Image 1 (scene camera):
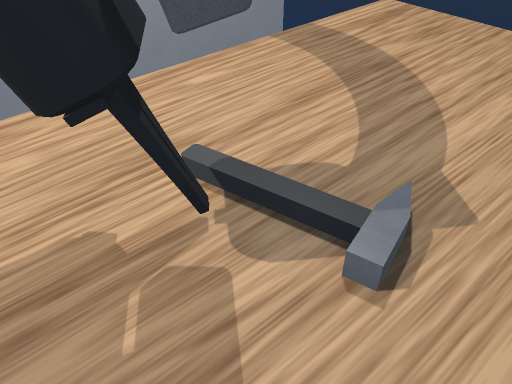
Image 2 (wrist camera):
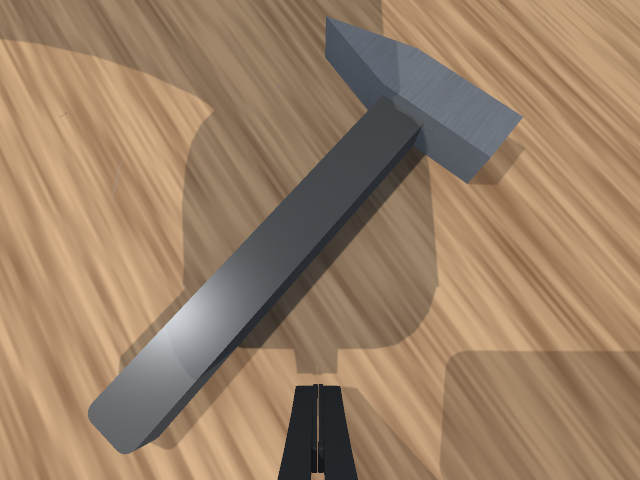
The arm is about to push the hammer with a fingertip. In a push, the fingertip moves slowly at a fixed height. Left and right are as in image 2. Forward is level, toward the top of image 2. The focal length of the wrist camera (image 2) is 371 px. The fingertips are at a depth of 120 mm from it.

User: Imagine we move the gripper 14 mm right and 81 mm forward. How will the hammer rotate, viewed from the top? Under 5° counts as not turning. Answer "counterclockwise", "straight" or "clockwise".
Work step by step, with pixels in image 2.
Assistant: The push goes from (318, 393) to (354, 168).
In image 2, it goes mostly up.
The center of mass is at (408, 118).
The push's line passes left of the center of mass.
Pushing up, left of the center of mass, turns it clockwise.
Answer: clockwise

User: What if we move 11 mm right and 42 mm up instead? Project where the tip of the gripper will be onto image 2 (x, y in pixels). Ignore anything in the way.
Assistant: (368, 415)

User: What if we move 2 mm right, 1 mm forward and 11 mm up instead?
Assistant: (324, 393)
